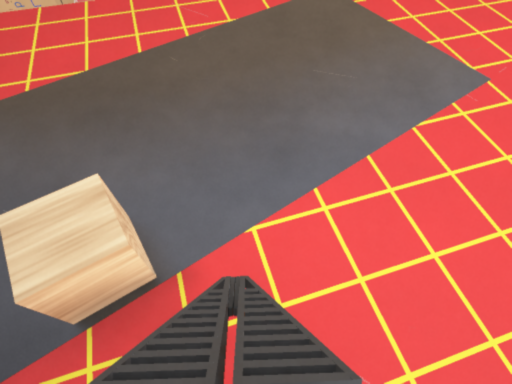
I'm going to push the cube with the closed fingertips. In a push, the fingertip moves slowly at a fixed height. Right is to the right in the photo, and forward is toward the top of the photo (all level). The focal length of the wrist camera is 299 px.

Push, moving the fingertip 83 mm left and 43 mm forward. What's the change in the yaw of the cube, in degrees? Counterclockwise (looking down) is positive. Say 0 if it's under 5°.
37
